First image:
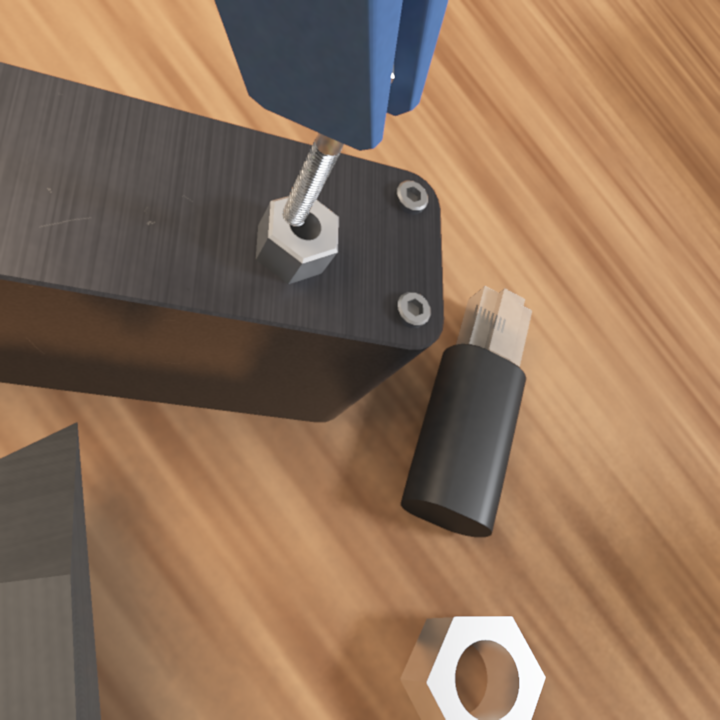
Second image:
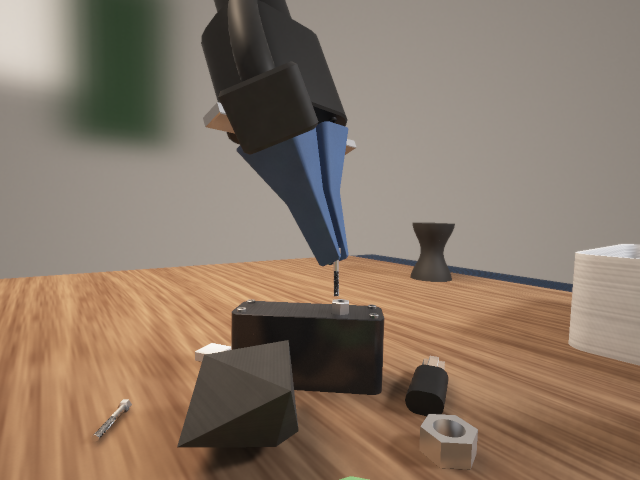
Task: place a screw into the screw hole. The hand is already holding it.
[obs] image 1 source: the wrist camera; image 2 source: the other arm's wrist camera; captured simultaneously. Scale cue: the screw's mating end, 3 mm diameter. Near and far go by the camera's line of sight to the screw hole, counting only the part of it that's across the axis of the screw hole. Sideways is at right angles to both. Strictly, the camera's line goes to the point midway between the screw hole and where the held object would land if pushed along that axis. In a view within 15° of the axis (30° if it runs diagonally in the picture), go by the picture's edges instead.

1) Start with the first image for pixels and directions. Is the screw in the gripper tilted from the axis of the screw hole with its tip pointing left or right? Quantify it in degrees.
3° right
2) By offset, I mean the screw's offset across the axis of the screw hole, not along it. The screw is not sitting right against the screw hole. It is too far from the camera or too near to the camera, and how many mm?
Too near to the camera, by 1.8 mm.
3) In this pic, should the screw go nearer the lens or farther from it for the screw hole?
Farther
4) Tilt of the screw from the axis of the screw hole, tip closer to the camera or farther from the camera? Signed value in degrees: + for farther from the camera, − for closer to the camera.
-1
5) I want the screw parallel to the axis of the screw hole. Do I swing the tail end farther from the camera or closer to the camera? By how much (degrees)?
1° closer
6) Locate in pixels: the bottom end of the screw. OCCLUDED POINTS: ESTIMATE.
(293, 216)
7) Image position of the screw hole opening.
(305, 225)
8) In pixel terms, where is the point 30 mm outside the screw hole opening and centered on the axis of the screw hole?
(409, 59)
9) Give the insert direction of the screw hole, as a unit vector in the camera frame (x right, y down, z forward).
[-0.38, 0.33, 0.87]
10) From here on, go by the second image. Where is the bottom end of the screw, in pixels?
(336, 296)
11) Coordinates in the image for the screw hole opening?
(340, 300)
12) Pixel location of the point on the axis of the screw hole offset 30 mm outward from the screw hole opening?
(342, 245)
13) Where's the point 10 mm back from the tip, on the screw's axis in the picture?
(336, 277)
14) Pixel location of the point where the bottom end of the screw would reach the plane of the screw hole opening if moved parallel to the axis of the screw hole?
(336, 301)
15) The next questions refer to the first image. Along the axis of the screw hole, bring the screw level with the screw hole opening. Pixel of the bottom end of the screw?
(286, 227)
